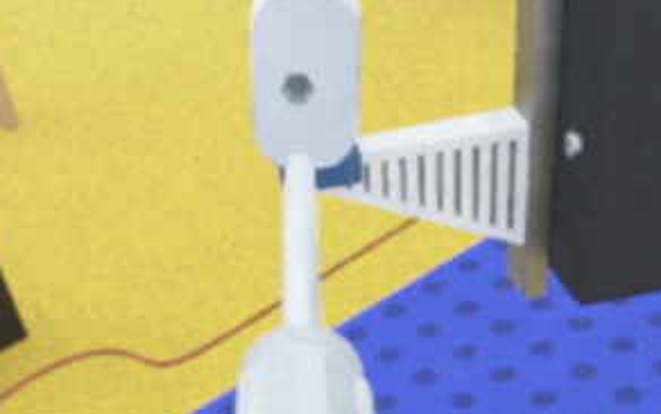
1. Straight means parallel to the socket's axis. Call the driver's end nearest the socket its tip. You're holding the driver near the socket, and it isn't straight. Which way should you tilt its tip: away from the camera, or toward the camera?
toward
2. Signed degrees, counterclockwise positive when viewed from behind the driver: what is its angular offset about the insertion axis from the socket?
+12
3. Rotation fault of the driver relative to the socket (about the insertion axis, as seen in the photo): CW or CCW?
CCW
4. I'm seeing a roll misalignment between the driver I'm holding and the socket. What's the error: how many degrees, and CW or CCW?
12° CCW
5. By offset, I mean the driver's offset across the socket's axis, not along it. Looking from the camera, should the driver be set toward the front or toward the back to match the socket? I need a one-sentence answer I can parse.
It should be set toward the front.
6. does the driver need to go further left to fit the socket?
yes
